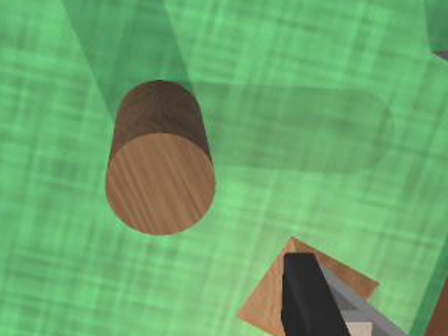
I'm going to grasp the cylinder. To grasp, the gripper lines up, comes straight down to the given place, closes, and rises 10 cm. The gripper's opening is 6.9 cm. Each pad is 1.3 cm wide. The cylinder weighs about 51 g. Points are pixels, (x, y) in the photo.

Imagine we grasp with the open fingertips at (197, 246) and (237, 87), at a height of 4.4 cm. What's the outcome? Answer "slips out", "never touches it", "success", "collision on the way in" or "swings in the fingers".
slips out
